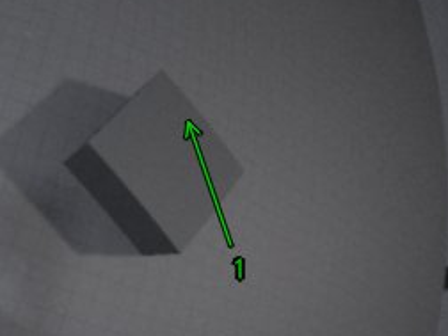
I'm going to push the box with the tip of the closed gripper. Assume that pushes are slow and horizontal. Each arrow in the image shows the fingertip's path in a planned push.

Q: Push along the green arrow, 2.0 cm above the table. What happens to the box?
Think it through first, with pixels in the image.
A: The push goes from [230, 245] to [188, 122].
In the image, it goes mostly up.
The center of mass is at [155, 165].
The push's line passes right of the center of mass.
Pushing up, right of the center of mass, turns it counterclockwise.
Answer: It slides, and turns counterclockwise by about 40° (seen from above).
